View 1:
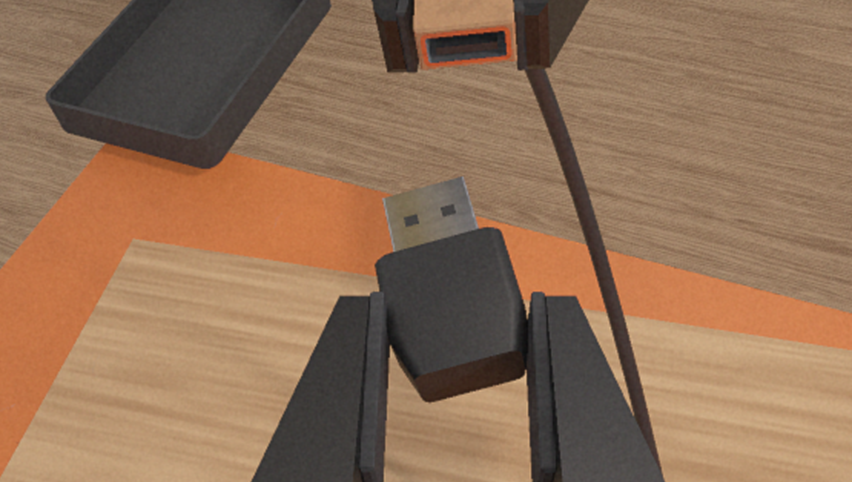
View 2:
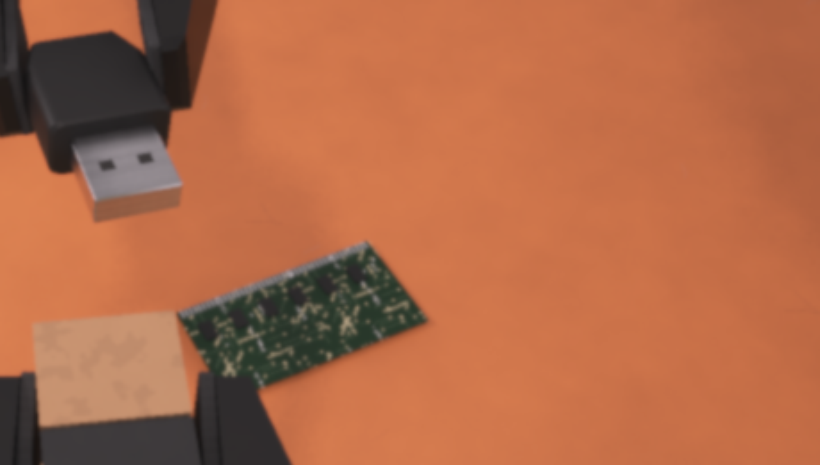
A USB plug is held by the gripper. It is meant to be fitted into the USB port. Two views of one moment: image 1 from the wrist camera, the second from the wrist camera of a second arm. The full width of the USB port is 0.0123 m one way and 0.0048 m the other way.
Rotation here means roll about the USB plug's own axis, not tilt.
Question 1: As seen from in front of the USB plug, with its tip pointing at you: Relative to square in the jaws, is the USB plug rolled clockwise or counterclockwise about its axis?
Clockwise

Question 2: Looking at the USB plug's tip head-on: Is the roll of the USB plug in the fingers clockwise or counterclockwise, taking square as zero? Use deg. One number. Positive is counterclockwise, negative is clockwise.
-10

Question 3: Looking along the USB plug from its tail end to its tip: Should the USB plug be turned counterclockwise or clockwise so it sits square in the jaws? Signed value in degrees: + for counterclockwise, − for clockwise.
-10
